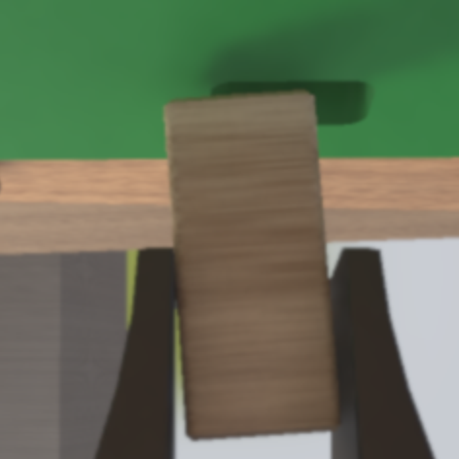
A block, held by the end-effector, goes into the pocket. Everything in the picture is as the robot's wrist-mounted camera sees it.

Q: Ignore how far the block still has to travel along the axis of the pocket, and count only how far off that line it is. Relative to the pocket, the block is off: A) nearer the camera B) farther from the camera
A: A
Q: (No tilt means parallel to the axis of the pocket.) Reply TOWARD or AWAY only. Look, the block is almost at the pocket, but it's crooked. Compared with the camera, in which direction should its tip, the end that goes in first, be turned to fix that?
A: AWAY
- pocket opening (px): (290, 104)
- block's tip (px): (237, 104)
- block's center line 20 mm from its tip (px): (251, 291)
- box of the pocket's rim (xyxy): [210, 80, 374, 125]
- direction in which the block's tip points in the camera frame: [-0.07, -0.99, 0.13]
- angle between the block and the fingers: 11.0°
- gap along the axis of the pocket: 2.6 mm
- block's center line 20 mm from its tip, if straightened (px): (239, 284)
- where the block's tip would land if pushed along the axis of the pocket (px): (237, 82)
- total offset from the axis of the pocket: 7.9 mm
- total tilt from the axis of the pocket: 11.0°
